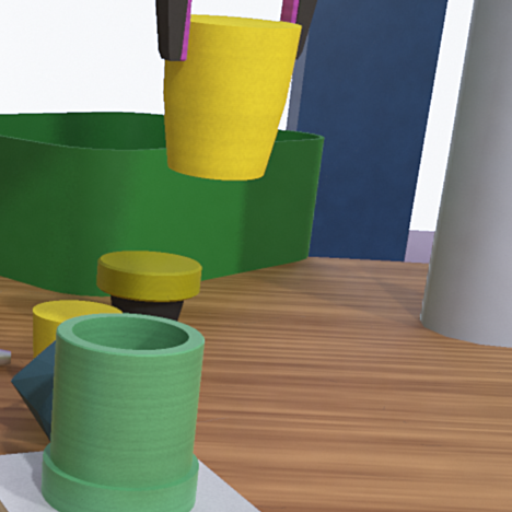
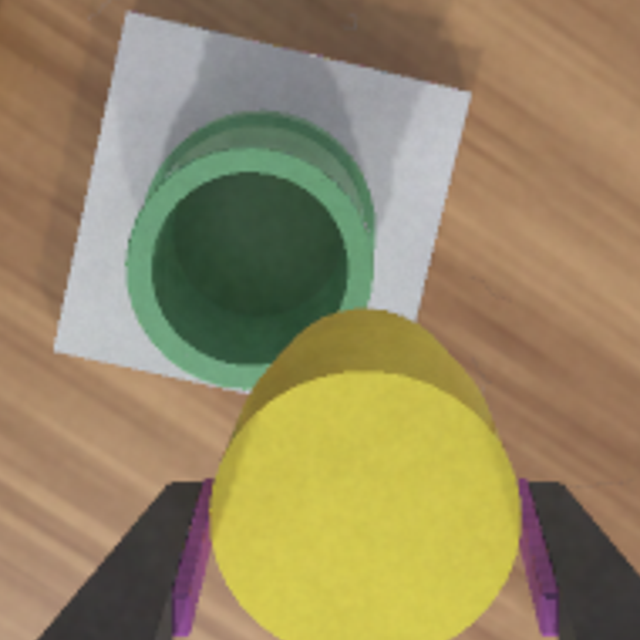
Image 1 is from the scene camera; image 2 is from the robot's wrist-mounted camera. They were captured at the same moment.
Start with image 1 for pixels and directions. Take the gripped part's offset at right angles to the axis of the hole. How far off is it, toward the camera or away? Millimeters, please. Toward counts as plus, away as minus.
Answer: -4.2 mm

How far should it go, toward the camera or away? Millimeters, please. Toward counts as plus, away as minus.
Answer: +4.2 mm

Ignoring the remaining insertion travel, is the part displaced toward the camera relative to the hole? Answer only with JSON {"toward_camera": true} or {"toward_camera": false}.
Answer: {"toward_camera": false}

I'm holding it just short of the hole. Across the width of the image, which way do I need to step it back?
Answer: To the left.

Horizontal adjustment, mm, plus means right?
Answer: -18.0 mm

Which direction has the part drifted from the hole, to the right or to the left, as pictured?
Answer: It has drifted to the right.

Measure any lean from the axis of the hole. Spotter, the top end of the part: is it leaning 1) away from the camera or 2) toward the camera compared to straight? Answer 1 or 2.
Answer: 2
